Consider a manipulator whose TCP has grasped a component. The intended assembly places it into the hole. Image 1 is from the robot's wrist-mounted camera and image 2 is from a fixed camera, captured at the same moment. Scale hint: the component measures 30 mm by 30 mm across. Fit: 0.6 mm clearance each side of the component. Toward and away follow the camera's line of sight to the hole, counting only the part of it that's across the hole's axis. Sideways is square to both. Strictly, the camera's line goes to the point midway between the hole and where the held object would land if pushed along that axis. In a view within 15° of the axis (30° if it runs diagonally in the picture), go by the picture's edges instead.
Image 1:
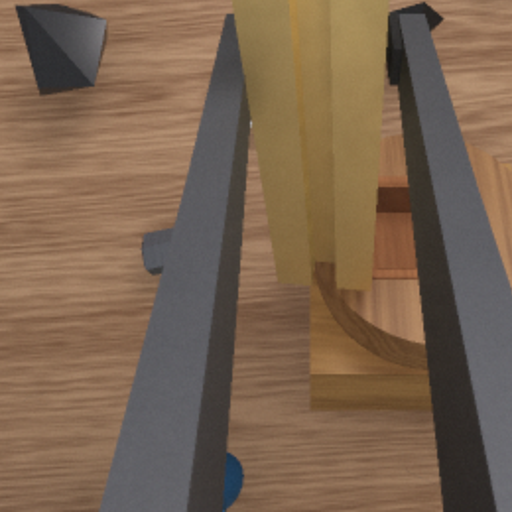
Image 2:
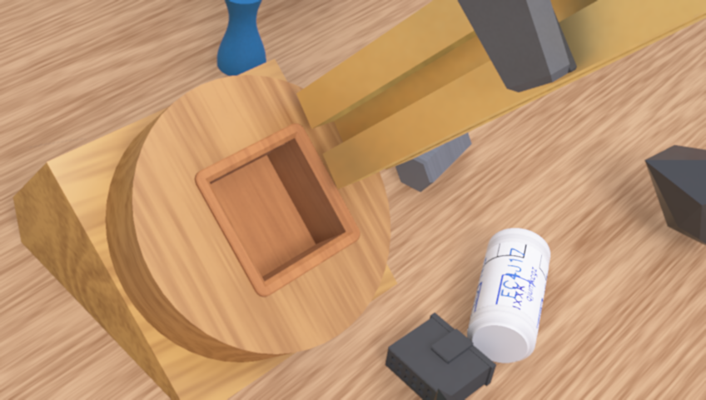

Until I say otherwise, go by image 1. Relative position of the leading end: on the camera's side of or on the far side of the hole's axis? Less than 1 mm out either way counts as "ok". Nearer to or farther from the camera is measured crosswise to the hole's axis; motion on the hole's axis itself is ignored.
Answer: Camera's side
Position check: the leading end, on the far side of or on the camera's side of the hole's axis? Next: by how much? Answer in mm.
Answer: 15.7 mm to the camera's side
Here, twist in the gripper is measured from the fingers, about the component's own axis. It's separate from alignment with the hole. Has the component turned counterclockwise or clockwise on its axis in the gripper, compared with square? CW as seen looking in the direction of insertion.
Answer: Clockwise
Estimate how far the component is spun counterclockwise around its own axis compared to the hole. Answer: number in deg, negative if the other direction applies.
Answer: -6
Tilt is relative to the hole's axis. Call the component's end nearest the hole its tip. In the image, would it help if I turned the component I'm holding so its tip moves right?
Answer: No
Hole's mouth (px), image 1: [420, 224]
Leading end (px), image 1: [328, 243]
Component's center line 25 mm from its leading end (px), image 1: [327, 205]
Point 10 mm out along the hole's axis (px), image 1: [423, 209]
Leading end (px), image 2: [356, 127]
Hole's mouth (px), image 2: [282, 206]
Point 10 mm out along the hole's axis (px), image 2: [298, 198]
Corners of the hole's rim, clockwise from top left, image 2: [211, 180], [296, 136], [348, 230], [266, 280]
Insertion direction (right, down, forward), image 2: [-0.51, 0.23, 0.83]
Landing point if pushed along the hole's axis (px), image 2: [347, 131]
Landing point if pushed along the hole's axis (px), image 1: [328, 250]
